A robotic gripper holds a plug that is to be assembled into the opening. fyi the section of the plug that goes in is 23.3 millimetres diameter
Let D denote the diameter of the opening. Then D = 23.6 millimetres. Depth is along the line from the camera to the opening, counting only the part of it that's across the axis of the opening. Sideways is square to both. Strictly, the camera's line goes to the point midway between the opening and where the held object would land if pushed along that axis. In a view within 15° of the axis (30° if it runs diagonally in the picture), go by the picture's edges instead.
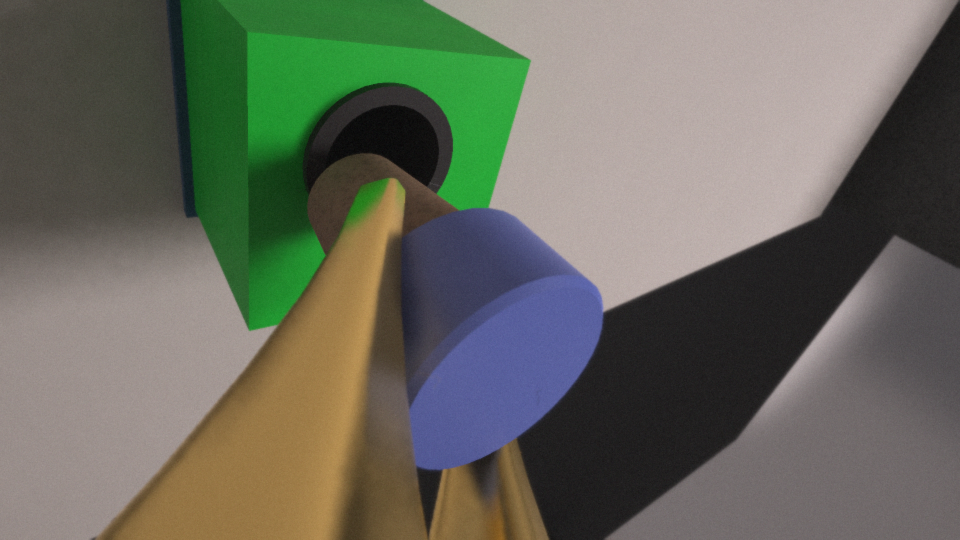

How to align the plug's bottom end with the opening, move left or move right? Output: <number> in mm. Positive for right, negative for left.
8.1

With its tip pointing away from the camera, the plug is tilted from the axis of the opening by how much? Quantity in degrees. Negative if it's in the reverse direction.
0
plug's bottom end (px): (358, 200)
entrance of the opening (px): (385, 165)
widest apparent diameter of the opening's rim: 124 px
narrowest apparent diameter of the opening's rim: 101 px
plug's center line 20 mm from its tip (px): (410, 263)
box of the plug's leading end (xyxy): [307, 153, 403, 243]
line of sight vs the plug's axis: 39°
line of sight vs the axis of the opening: 38°
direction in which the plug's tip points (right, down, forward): [-0.55, -0.58, 0.60]
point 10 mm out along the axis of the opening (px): (410, 191)
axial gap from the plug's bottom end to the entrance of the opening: 5.0 mm
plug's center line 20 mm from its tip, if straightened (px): (410, 264)
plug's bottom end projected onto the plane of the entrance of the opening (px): (347, 187)
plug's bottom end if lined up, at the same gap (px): (397, 177)
